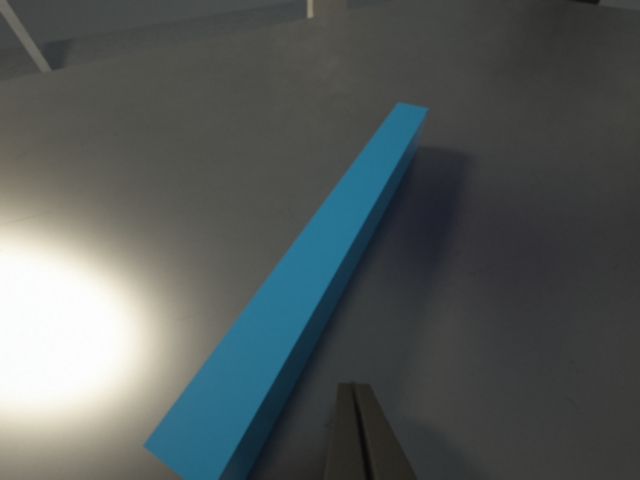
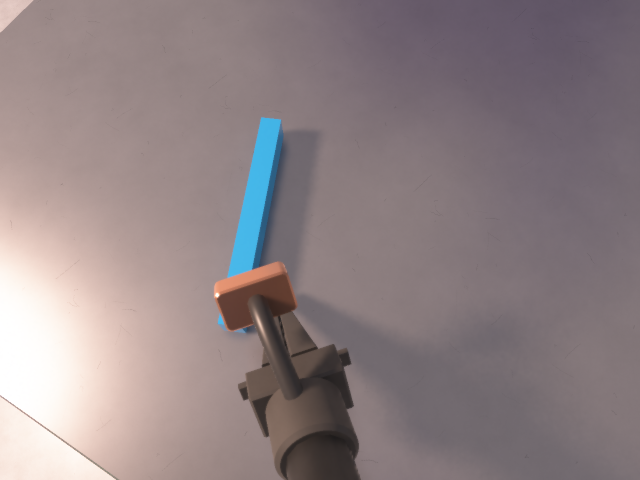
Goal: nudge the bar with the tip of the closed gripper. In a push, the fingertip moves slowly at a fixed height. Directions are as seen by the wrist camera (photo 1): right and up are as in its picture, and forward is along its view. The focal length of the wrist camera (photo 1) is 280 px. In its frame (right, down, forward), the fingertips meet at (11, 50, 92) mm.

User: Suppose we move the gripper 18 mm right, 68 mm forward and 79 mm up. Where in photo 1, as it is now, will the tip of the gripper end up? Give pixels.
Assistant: (371, 189)

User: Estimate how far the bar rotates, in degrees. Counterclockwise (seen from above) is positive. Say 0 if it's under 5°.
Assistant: 0
